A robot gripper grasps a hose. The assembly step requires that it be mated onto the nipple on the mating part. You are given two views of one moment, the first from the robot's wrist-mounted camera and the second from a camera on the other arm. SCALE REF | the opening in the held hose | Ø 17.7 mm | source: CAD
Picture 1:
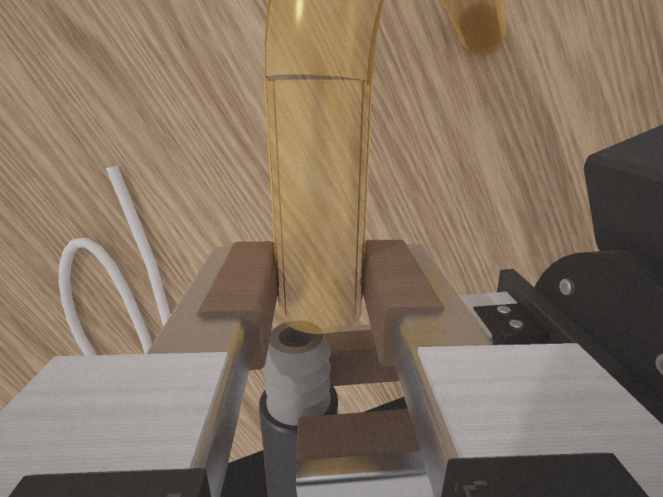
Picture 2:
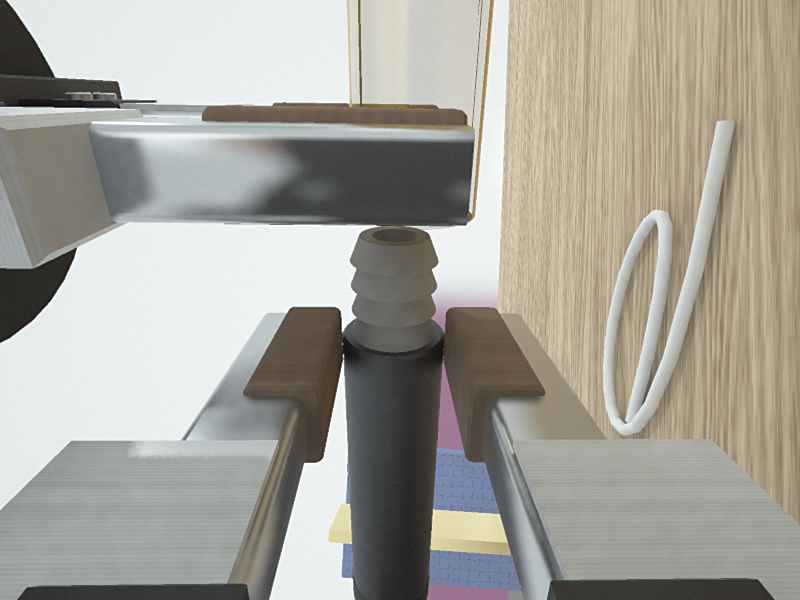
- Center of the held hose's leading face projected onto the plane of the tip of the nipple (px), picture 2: [412, 245]
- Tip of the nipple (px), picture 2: [394, 235]
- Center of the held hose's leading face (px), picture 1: [320, 309]
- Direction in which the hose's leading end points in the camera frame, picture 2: [-0.02, 0.91, 0.42]
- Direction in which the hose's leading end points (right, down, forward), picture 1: [0.00, 0.92, 0.40]
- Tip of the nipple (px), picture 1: [296, 336]
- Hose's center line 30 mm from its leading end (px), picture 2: [419, 7]
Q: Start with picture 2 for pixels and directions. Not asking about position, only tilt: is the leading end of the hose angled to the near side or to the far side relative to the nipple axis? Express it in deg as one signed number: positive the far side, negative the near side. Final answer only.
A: 0
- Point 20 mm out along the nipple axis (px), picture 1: [293, 263]
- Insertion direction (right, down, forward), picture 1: [0.00, 0.92, 0.40]
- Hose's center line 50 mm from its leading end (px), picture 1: [318, 93]
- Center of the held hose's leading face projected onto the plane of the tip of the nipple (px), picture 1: [320, 327]
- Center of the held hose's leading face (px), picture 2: [413, 213]
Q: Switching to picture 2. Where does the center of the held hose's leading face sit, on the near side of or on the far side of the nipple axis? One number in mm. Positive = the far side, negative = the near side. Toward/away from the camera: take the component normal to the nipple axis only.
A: -6.0
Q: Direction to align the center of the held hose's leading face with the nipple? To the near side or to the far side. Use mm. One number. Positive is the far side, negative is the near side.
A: 6.0
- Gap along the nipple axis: 5.6 mm
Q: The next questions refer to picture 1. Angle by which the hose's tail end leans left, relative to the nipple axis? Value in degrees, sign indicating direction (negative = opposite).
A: 0
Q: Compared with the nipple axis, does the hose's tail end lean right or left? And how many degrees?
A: 0°
